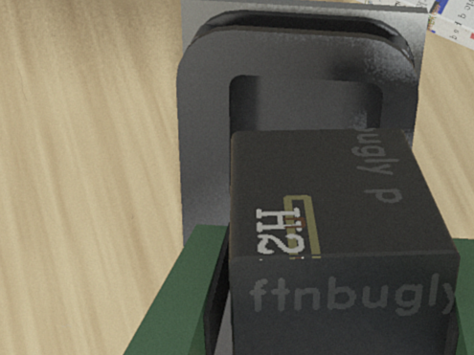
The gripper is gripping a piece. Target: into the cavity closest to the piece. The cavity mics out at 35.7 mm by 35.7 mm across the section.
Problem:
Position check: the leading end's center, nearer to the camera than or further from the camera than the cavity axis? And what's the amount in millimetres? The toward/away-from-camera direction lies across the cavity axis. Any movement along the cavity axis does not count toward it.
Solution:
Nearer, 6.1 mm

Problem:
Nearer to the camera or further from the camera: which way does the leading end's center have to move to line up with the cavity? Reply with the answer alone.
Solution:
Further

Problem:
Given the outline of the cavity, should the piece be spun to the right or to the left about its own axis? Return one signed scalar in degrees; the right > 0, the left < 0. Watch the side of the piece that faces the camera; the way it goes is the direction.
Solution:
1.5

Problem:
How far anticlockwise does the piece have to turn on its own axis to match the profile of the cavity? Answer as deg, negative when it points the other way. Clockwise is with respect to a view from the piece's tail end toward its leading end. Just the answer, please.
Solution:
-1.5
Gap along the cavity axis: 33.5 mm
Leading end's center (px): (316, 202)
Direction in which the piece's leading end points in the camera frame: [-0.07, -0.48, 0.87]
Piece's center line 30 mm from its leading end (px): (334, 302)
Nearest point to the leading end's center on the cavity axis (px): (291, 225)

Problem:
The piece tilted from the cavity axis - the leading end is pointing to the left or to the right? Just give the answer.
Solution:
Left
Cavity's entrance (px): (302, 147)

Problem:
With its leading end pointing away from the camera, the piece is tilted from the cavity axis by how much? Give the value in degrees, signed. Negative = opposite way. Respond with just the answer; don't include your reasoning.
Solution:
0.8

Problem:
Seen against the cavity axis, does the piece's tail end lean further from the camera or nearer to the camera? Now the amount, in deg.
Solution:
Nearer, 0.8°

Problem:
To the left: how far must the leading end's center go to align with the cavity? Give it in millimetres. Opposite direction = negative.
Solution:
4.3
